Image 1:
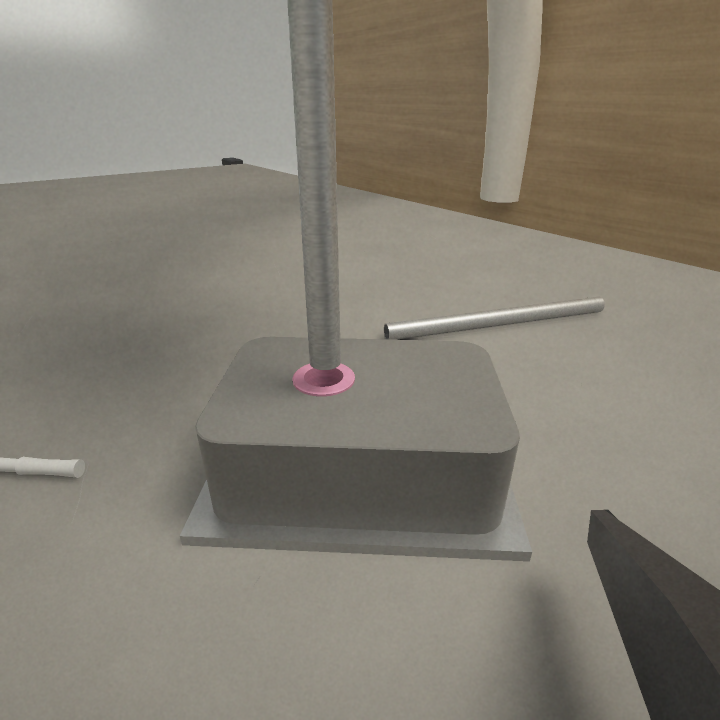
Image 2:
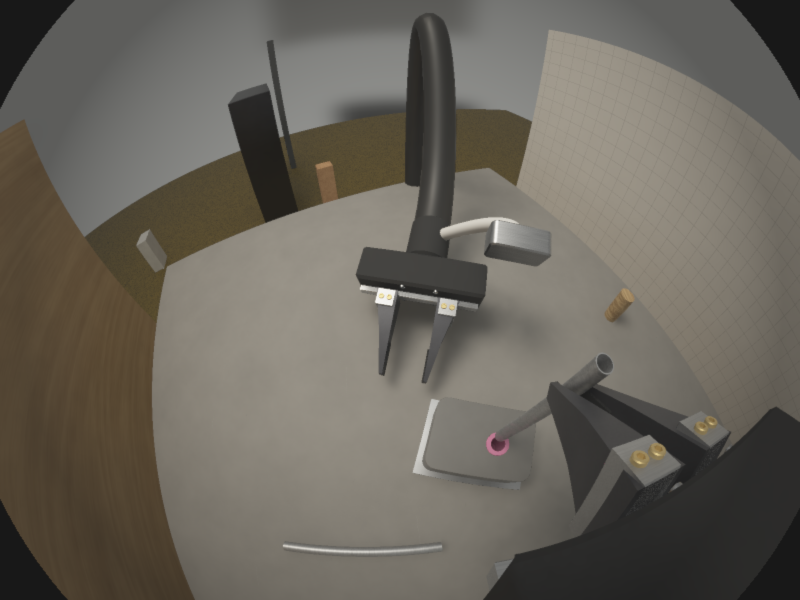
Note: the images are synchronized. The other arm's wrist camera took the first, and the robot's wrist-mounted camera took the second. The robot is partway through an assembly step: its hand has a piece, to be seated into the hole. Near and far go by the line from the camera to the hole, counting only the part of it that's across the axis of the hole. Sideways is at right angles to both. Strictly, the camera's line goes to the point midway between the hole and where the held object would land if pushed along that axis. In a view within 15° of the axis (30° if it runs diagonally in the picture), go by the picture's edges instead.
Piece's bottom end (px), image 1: (325, 362)
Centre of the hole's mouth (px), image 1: (323, 376)
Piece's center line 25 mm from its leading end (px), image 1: (322, 289)
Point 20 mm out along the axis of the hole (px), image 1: (321, 323)
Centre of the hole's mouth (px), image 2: (498, 443)
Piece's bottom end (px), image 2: (500, 435)
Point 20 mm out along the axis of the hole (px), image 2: (505, 440)
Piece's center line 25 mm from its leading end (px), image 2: (510, 429)
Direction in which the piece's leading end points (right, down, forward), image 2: [0.00, 0.60, 0.80]
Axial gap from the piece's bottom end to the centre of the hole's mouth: 8.8 mm
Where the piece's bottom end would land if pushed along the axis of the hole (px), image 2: (497, 437)
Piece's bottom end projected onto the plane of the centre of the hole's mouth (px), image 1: (326, 384)

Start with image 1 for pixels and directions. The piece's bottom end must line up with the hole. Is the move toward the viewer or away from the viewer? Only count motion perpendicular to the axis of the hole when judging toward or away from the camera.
Away

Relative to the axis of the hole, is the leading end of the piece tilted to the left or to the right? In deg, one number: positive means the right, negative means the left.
0.0

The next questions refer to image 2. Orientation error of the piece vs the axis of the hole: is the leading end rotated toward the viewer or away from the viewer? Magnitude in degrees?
0.0°
